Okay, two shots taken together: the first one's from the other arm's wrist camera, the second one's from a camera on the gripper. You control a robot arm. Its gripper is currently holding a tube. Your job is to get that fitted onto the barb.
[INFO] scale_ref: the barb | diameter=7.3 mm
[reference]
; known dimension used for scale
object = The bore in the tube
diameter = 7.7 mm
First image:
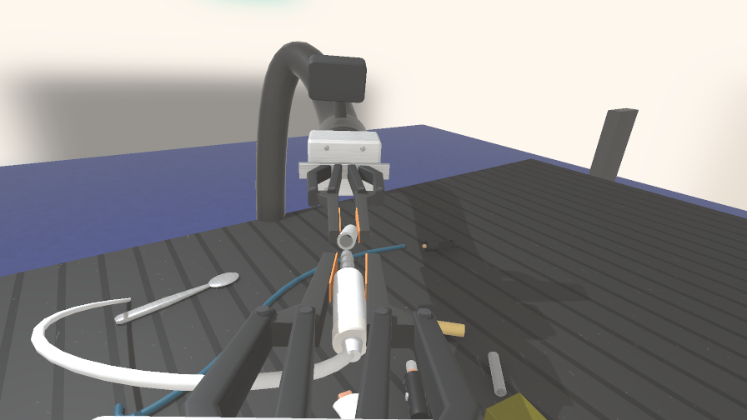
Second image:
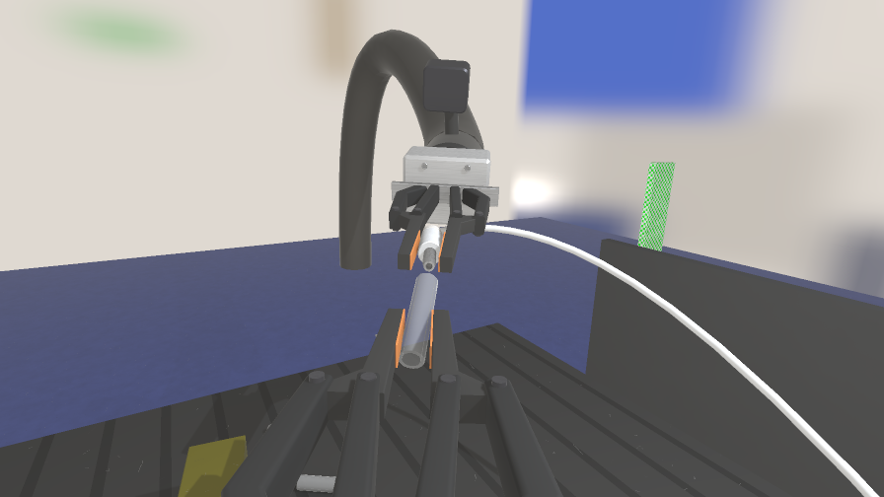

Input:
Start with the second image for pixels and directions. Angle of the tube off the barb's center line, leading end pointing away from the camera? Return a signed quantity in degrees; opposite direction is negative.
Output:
-20
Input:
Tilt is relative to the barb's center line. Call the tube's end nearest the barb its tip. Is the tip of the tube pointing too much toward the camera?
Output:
Yes
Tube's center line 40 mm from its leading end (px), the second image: (414, 343)
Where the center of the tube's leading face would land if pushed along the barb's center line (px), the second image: (428, 269)
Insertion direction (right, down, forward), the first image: [0.10, 0.39, -0.92]
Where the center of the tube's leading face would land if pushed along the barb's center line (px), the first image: (347, 257)
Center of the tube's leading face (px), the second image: (427, 281)
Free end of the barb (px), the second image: (429, 266)
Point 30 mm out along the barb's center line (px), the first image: (345, 230)
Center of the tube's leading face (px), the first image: (346, 241)
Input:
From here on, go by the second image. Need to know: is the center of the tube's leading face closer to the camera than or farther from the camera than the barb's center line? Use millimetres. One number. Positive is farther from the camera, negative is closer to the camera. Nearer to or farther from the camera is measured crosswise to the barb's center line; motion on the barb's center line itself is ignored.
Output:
+1.5
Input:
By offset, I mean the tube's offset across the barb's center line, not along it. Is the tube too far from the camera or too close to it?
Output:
Too far from the camera, by 1.5 mm.
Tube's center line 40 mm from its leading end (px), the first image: (349, 233)
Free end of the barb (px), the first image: (346, 254)
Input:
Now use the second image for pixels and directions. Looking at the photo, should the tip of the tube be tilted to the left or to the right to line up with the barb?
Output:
To the left.
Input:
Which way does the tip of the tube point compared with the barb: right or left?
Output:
Right
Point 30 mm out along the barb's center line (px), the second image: (427, 286)
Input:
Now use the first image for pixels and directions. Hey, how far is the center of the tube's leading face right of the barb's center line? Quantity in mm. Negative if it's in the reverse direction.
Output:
+0.3
